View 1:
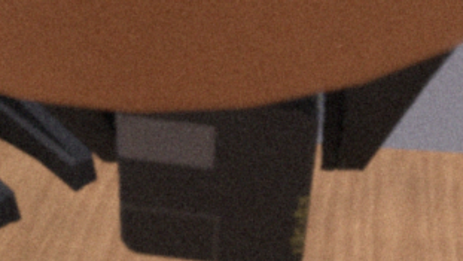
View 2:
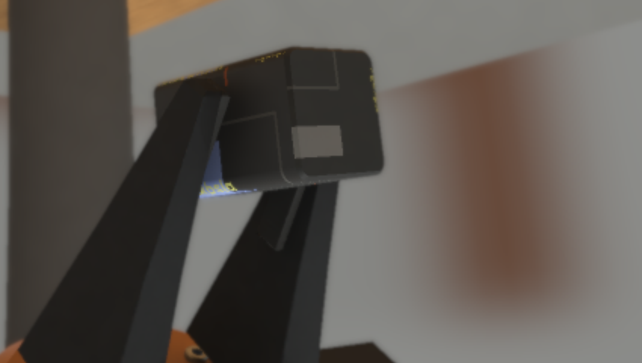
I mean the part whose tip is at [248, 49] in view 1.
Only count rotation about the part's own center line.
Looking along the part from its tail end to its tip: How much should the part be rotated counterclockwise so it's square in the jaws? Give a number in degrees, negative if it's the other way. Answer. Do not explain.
4
